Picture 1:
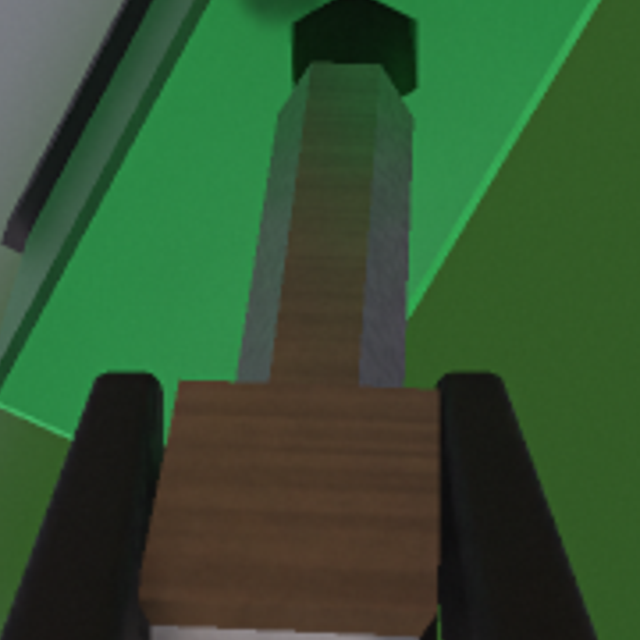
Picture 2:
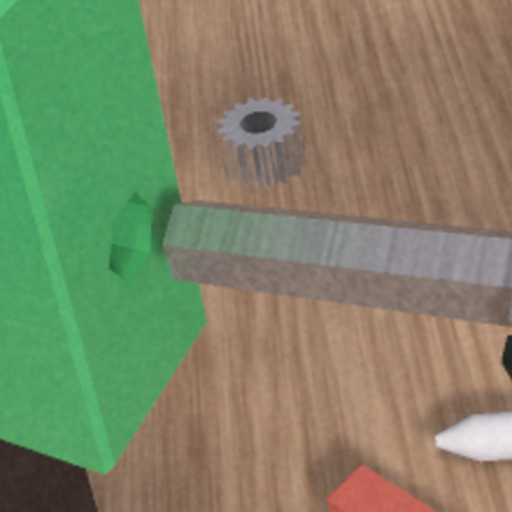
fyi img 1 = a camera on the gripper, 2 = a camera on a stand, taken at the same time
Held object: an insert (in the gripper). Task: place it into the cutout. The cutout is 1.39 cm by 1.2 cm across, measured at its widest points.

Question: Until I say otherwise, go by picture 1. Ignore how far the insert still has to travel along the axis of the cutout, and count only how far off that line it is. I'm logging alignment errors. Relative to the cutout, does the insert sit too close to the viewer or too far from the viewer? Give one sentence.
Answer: It sits too far from the viewer.
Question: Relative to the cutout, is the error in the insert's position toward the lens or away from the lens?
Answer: Away from the lens
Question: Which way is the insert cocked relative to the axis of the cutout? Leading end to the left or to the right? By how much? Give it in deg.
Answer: right, 4°
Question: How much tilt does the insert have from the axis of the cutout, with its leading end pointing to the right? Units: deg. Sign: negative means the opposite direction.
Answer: 4
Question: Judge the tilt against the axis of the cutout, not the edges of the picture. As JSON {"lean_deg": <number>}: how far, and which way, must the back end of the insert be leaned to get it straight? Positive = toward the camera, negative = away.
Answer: {"lean_deg": 7}
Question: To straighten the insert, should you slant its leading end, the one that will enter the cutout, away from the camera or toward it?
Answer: away
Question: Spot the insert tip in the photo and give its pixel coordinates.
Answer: [345, 115]
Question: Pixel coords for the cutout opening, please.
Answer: [354, 56]
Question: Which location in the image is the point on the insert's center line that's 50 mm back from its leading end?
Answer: [311, 468]
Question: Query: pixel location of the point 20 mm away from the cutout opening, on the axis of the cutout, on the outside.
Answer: [359, 139]
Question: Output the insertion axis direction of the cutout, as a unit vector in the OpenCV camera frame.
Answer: [0.00, -0.31, 0.95]
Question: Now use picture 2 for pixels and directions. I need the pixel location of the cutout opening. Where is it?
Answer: [131, 237]
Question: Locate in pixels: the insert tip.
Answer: [185, 239]
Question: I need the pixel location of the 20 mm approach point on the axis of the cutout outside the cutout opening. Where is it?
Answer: [253, 266]
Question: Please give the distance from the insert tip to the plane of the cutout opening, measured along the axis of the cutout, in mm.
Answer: 9.6 mm
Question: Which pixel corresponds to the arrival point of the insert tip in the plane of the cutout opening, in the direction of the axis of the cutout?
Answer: [128, 226]
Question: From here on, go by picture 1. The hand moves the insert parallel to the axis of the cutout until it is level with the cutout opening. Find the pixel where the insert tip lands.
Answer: [343, 77]
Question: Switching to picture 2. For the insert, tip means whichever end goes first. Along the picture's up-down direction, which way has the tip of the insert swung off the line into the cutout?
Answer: Downward
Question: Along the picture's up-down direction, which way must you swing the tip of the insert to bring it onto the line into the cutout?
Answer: Upward
